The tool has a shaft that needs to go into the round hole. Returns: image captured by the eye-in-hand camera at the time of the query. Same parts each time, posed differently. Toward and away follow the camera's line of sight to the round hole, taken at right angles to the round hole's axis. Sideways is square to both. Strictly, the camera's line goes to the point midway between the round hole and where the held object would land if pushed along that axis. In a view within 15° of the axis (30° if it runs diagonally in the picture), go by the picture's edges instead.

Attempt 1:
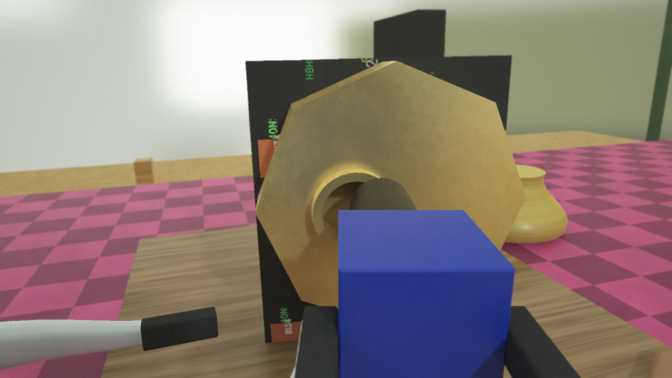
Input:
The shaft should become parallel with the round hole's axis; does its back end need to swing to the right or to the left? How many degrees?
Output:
Right, 6 degrees

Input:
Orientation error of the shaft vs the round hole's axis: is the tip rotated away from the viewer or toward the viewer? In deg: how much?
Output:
Away, 4 degrees

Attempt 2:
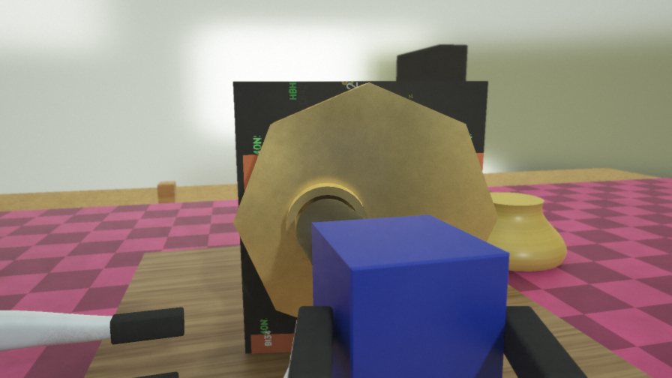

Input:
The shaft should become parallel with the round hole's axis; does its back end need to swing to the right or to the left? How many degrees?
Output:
Left, 11 degrees

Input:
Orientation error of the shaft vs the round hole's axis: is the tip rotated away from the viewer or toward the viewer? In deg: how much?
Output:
Away, 1 degree

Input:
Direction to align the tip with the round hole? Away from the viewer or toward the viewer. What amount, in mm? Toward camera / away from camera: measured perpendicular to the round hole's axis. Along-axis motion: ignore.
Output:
Away, 2.9 mm

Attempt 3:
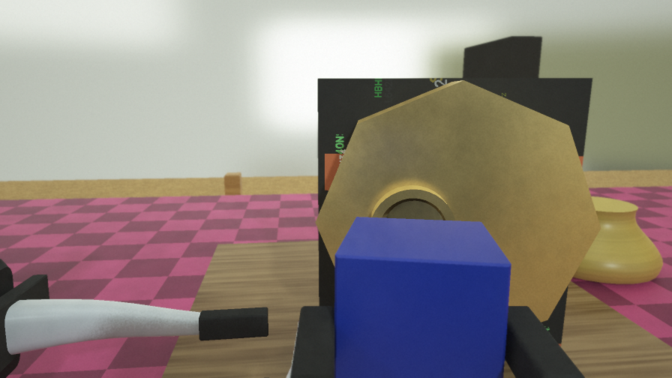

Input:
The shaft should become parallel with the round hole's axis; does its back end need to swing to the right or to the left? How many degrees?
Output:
Right, 4 degrees

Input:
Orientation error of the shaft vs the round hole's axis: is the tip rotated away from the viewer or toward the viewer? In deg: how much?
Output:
Away, 5 degrees

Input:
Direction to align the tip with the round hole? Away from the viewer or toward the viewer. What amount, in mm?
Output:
Away, 1.0 mm

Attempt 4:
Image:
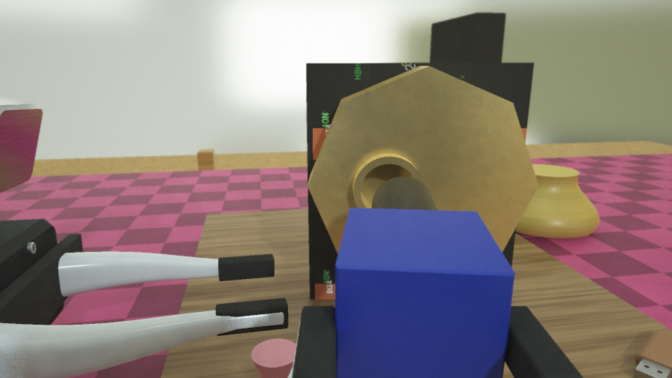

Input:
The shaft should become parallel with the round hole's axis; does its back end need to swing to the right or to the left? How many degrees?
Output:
Right, 5 degrees

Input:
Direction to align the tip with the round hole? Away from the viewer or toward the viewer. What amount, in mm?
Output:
Away, 5.5 mm

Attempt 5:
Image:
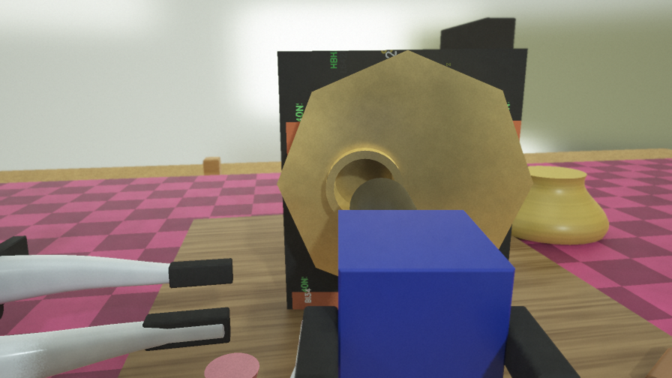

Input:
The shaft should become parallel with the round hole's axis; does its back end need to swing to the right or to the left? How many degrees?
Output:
Left, 2 degrees

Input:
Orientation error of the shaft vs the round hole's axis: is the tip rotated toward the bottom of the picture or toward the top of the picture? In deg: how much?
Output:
Up, 1 degree

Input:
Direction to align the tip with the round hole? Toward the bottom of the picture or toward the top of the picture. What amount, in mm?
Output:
Up, 1.8 mm

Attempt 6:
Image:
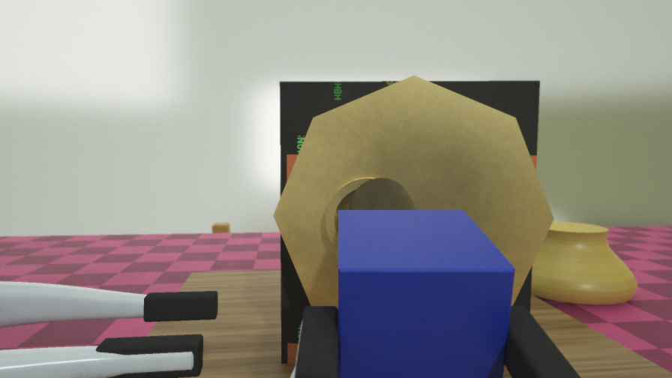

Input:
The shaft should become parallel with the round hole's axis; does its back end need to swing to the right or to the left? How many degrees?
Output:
Left, 3 degrees

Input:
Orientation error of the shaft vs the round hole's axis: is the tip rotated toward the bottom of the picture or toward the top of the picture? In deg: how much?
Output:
Up, 10 degrees

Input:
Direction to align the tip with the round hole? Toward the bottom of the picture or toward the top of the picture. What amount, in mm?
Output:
Down, 6.3 mm

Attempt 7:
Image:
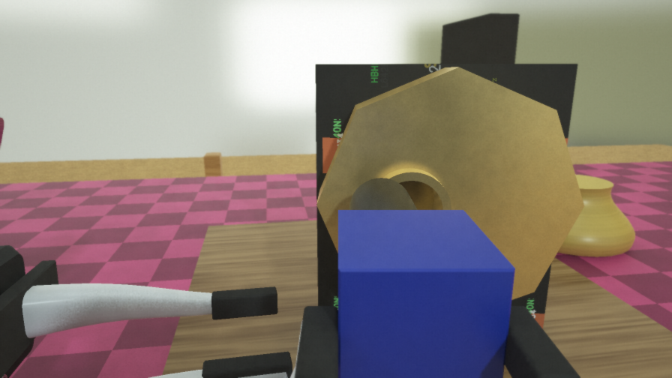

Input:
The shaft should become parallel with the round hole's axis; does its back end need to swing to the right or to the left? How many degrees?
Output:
Left, 1 degree

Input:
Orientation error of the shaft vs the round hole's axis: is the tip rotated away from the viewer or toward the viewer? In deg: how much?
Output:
0 degrees

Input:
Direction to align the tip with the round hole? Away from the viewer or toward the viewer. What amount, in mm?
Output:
Away, 10.7 mm

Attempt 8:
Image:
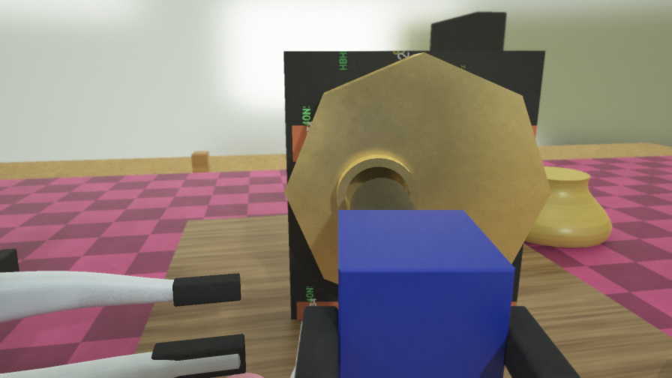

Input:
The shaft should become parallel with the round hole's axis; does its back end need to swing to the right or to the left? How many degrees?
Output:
0 degrees

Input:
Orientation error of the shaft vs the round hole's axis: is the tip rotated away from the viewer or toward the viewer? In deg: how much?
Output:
0 degrees

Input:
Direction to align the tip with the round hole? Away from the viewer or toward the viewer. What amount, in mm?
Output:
0.0 mm
